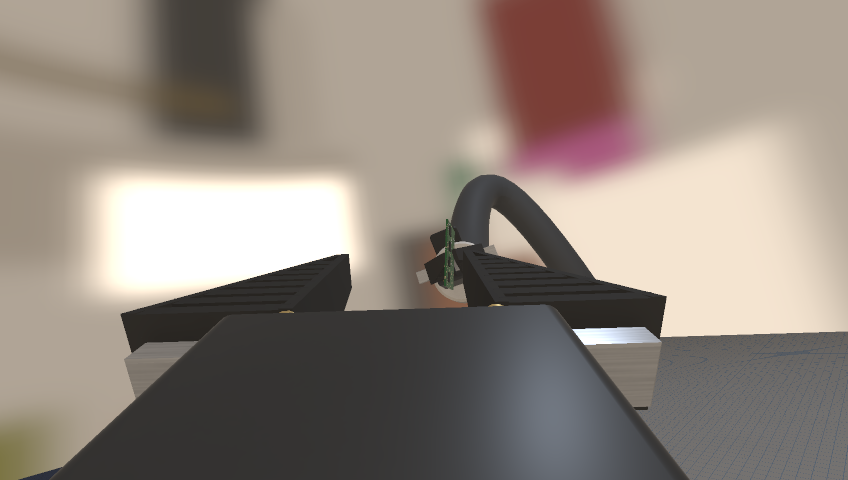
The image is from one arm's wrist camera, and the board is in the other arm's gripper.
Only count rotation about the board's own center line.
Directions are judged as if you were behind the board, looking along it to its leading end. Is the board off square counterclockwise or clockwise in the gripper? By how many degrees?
Counterclockwise, 21 degrees
